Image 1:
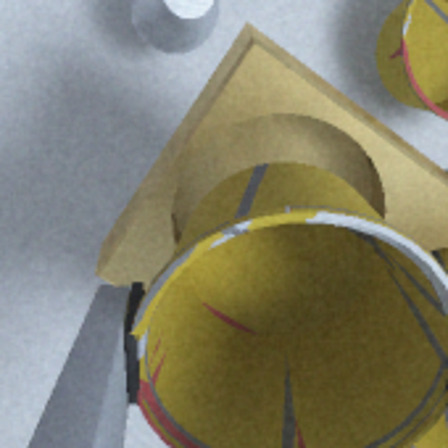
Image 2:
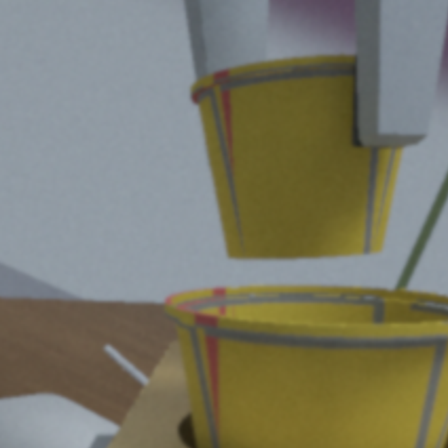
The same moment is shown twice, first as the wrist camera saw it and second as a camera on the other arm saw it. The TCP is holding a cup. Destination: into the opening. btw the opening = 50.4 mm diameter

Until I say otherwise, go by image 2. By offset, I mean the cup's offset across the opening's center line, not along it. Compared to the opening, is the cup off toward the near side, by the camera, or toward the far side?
Toward the far side, 4.7 mm.
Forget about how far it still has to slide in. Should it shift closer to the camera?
Yes
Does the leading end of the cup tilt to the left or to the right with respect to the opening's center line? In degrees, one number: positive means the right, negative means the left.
3.2
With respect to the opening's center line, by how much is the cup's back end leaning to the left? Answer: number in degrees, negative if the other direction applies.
3.2
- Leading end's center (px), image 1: (279, 256)
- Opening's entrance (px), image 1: (279, 221)
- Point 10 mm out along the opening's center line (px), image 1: (283, 238)
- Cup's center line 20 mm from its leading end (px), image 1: (288, 308)
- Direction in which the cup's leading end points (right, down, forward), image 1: [-0.02, -0.56, 0.82]
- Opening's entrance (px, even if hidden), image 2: (292, 362)
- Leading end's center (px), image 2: (303, 253)
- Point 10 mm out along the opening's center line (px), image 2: (294, 324)
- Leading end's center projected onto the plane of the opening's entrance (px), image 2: (297, 358)
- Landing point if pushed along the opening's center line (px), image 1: (267, 205)
